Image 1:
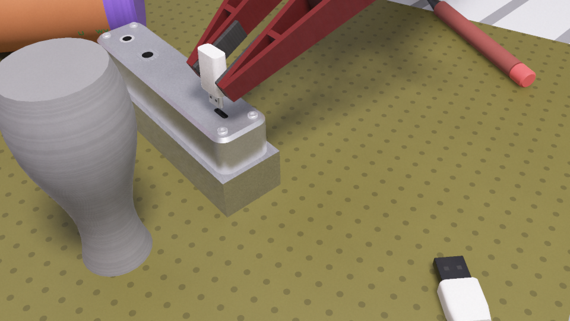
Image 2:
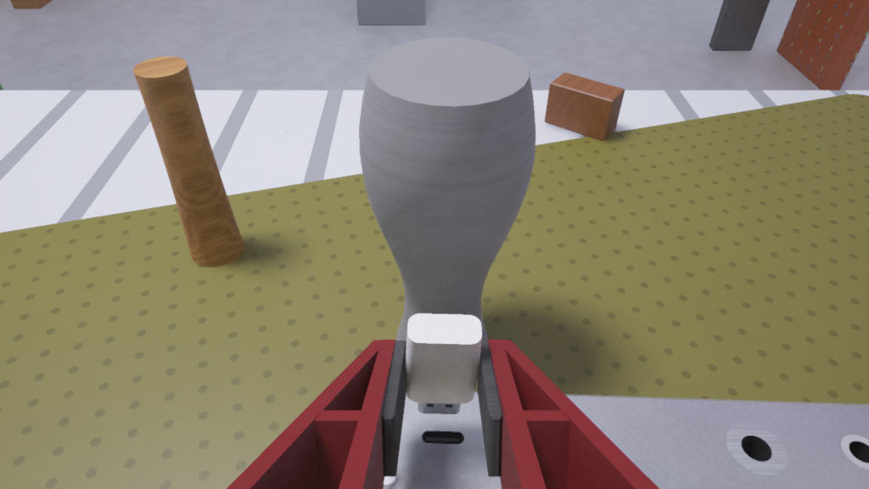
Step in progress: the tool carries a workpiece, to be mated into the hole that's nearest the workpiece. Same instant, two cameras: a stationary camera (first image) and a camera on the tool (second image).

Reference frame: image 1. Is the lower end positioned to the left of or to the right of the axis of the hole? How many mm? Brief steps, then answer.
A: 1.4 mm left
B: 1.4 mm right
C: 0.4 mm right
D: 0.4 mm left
Lower end at (216, 104), hole at (221, 113)
Gap along the axis ≈ 6.6 mm
Pushed straight in, it lands at (218, 116)
Its miss has a component of 3.3 px to the left
Scale that way ≈ 2.33 px/mm
Offset = 3.3 / 2.33 = 1.4 mm
Final answer: A

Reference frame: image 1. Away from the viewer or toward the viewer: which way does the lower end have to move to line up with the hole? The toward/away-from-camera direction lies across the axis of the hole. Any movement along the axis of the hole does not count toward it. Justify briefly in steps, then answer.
Image 1: lower end at (216, 104), hole at (221, 113)
Image 2: lower end at (438, 408), hole at (442, 437)
Let g be the gap along the axis, d the offset away from image 1's camera, and s the offset to the right in image 1
s ≈ -1.4 mm
In image 1 it looks 4.0 mm out along the axis: 0.79 g + 0.61 d = 4.0
In image 2 it looks -1.0 mm across the axis (right is positive): 0.86 d - 0.51 s = -1.0
Solving: g = 6.6 mm, d = -2.0 mm
Final answer: away

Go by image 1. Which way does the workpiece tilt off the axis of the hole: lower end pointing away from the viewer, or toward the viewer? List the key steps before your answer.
Lower end at (216, 104)
20 mm back along its center line: (212, 62)
If it were straight, that would be at (211, 64)
The difference has a component of 1.2 px away from the viewer
At about 1.39 px/mm, that's 1.2 / 1.39 = 0.9 mm
Its back end leans asin(0.9 / 20) = 3° that way, so its lower end points toward the viewer
Final answer: toward
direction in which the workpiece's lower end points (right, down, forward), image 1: [0.00, 0.76, 0.65]
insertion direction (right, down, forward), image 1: [0.02, 0.73, 0.69]
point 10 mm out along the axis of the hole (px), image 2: (443, 409)
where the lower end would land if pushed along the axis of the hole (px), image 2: (438, 427)

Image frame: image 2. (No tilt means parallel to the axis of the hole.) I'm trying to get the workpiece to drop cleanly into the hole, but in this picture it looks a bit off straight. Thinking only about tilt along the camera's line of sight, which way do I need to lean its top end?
Away from the camera

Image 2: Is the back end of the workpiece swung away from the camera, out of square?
No

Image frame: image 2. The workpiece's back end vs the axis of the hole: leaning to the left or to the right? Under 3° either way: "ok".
ok
